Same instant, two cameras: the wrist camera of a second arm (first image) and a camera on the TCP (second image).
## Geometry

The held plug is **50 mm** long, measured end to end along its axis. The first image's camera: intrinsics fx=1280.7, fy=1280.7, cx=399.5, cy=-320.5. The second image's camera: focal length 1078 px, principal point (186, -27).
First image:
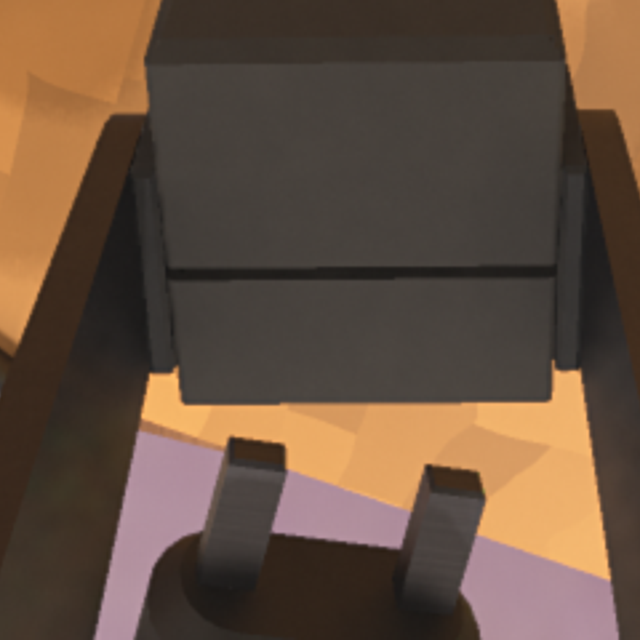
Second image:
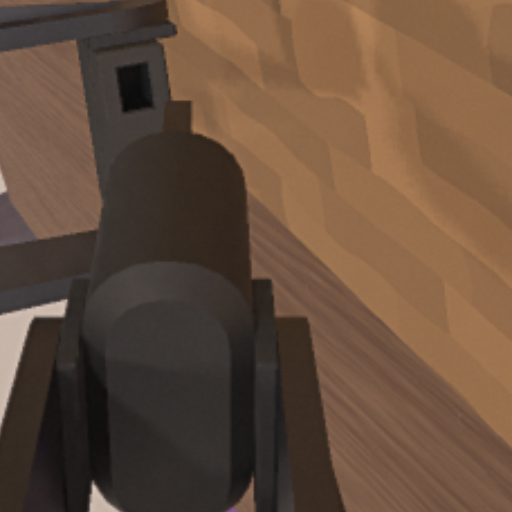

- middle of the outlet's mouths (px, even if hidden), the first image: (367, 355)
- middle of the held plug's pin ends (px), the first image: (359, 464)
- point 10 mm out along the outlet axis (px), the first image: (369, 426)
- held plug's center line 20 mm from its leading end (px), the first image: (312, 627)
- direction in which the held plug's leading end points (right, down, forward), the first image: [0.26, -0.96, -0.12]
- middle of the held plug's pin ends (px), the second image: (180, 181)
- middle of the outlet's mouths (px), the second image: (145, 150)
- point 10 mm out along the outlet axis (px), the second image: (155, 163)
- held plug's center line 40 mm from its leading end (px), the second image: (172, 358)
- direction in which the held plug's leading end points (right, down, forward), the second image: [0.02, -0.34, 0.94]
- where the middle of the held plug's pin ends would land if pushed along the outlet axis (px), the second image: (160, 156)
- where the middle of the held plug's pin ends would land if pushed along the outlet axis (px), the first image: (354, 336)
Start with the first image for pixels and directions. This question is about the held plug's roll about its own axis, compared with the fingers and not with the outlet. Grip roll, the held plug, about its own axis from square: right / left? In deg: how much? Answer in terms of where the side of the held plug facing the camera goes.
0°
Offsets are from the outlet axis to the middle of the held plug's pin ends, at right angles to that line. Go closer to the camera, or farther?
Closer.
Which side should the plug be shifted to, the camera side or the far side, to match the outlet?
The camera side, 2.4 mm.
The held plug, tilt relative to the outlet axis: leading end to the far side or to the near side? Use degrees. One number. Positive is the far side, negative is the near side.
14
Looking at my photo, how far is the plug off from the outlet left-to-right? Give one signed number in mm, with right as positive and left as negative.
-1.3 mm
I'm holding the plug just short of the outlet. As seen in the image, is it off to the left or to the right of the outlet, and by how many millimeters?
To the left, 1.3 mm
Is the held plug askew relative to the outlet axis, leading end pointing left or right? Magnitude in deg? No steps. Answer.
right, 16°
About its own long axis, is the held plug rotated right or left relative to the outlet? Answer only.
right
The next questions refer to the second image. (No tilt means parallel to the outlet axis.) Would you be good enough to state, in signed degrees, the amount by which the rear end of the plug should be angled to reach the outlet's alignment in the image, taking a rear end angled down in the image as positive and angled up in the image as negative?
-18°
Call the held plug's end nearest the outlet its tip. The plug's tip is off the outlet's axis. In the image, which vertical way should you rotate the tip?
Down
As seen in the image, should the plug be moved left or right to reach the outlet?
Left
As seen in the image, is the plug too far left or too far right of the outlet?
Too far right
